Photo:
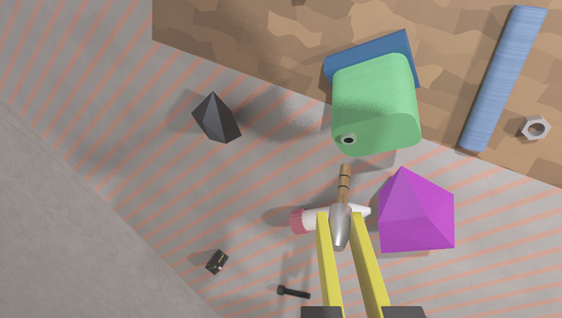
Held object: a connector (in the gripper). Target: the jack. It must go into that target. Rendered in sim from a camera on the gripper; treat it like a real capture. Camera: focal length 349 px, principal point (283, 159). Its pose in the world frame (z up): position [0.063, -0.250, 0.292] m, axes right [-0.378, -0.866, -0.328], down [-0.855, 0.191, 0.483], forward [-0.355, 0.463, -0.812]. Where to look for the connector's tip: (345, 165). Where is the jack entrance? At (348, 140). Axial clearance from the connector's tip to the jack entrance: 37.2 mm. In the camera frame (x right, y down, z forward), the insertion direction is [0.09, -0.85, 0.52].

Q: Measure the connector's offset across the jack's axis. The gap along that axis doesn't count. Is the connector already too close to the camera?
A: Yes

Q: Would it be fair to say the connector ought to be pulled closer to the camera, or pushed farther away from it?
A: pushed

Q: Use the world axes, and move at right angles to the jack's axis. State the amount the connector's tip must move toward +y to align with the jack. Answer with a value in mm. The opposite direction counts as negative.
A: 8

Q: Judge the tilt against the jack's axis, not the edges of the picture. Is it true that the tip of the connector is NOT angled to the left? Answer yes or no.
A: yes

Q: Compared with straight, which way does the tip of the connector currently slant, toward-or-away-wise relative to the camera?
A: Away from the camera

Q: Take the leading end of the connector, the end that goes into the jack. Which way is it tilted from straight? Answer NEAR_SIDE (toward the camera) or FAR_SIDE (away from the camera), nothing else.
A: FAR_SIDE

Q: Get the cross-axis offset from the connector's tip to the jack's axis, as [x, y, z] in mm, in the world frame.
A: [-22.6, 7.8, -13.3]

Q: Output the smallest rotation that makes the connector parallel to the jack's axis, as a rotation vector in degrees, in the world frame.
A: [3, -7, 1]

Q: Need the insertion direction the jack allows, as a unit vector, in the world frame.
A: [0.51, 0.00, -0.86]
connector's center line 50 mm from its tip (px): (336, 242)
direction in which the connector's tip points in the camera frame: [0.20, -0.79, 0.58]
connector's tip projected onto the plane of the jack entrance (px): (345, 116)
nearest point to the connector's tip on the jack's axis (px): (348, 186)
